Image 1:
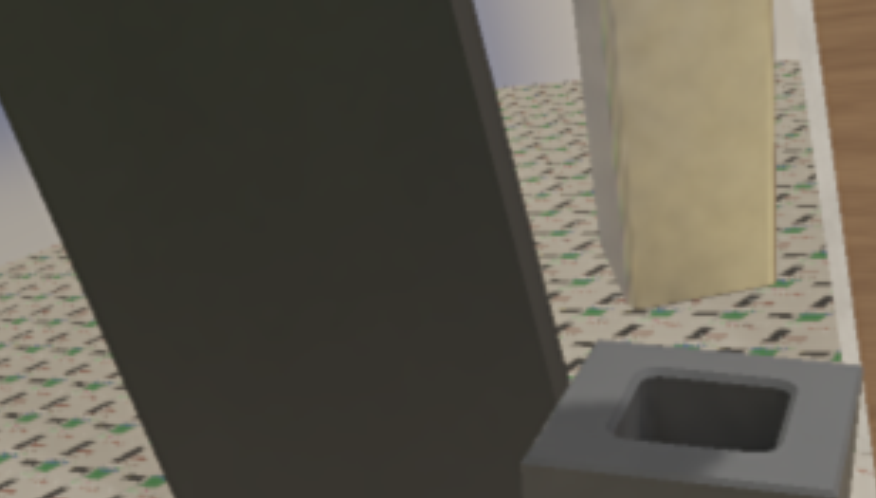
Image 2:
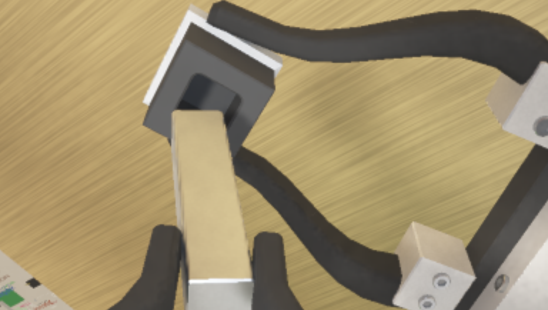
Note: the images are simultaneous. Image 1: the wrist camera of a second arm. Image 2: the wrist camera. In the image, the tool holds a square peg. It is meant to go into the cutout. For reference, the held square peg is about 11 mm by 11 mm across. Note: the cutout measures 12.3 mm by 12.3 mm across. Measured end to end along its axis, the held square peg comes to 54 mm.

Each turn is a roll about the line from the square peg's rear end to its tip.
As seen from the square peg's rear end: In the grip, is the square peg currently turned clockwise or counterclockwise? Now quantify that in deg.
0 degrees

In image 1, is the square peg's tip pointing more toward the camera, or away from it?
Away

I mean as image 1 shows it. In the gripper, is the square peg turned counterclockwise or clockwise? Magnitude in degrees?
0 degrees
